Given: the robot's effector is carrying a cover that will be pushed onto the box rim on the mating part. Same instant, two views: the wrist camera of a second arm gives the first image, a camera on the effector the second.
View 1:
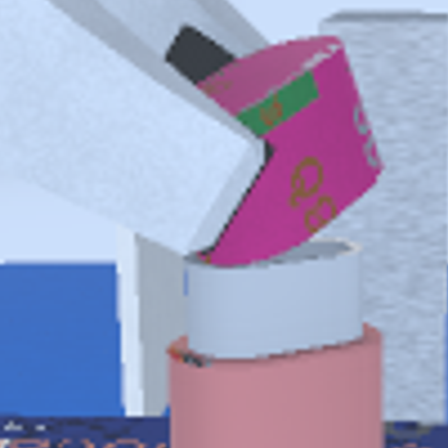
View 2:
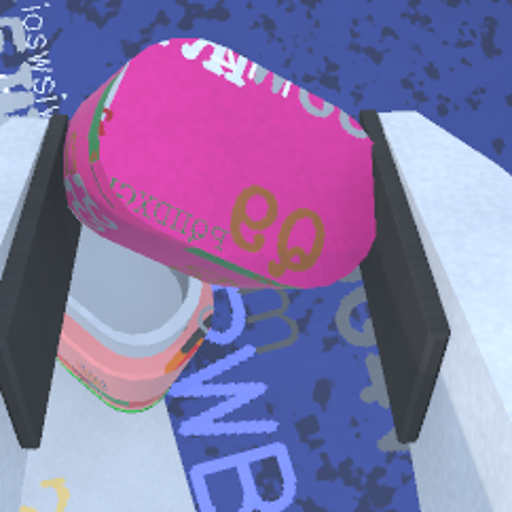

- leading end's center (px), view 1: (292, 211)
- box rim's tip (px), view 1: (274, 251)
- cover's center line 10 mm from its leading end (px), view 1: (266, 140)
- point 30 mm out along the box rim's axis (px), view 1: (271, 27)
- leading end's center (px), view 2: (181, 186)
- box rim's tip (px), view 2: (101, 252)
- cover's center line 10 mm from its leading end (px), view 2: (217, 175)
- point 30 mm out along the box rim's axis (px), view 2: (92, 155)
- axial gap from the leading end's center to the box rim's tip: 7.3 mm
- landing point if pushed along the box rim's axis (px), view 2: (177, 207)
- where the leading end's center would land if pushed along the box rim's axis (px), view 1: (293, 267)
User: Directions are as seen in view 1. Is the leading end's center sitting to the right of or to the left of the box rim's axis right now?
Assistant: right
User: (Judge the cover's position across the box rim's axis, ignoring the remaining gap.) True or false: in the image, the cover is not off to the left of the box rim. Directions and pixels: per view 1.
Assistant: True
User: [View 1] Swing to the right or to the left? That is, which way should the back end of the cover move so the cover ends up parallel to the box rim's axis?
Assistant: right
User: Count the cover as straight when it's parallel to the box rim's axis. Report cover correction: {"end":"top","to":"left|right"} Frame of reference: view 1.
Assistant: {"end":"top","to":"right"}
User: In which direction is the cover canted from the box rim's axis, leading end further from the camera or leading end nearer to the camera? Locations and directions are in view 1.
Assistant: further
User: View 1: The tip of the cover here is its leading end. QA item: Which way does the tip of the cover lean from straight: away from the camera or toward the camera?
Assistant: The tip leans 11° away from the camera.
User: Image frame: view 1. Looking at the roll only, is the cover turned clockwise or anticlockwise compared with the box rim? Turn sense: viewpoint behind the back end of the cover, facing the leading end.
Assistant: anticlockwise
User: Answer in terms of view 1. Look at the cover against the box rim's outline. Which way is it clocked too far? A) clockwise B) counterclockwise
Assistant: B
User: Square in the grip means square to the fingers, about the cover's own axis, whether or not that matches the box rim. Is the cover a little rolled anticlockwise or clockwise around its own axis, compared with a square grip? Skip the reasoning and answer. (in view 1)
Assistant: clockwise
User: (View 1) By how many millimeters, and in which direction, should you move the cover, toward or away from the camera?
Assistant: 10.2 mm away from the camera
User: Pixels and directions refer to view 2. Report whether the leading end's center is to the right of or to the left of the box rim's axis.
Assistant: right
